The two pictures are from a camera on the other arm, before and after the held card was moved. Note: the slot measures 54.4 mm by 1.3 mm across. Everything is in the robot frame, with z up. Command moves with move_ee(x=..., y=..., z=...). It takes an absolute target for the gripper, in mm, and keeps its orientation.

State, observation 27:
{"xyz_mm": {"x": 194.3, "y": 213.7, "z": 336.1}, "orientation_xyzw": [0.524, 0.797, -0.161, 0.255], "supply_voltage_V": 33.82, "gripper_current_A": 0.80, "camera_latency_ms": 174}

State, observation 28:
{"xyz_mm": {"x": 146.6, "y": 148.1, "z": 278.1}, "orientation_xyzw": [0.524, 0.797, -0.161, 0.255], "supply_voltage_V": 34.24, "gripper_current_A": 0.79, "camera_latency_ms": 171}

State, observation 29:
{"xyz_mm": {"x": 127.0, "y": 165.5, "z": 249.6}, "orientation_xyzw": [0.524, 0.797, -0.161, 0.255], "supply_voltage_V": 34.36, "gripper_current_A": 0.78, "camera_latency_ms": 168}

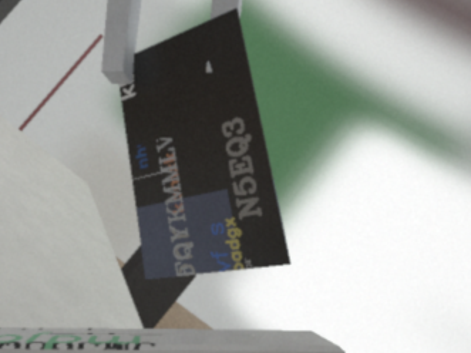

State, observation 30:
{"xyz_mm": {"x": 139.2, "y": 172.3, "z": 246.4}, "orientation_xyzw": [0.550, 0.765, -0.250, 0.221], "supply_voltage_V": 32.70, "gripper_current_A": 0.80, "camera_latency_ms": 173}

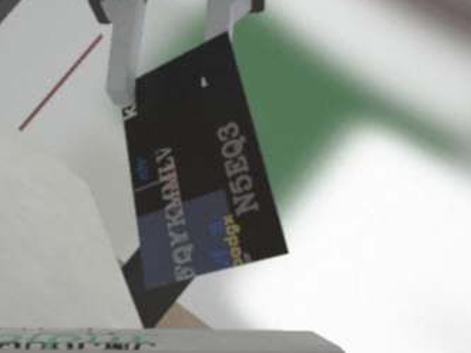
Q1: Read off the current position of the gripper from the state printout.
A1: {"x": 139.2, "y": 172.3, "z": 246.4}
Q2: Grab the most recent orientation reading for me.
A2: [0.550, 0.765, -0.250, 0.221]
